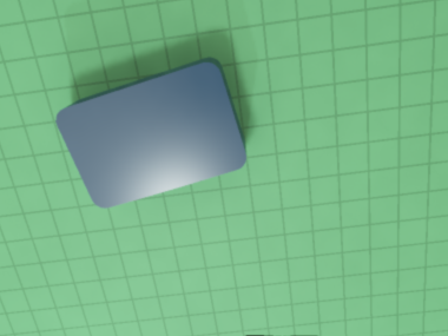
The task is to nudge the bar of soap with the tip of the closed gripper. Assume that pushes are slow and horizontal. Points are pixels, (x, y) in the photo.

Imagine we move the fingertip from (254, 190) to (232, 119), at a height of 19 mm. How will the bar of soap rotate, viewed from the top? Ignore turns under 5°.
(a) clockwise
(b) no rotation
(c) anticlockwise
c
